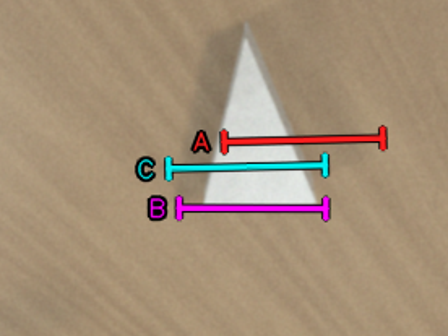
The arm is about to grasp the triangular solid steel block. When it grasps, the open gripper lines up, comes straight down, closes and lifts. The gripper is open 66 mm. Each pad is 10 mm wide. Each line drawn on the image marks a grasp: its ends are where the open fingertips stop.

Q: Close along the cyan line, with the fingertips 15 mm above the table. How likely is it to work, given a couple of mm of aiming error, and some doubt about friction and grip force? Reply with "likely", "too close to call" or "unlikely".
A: likely
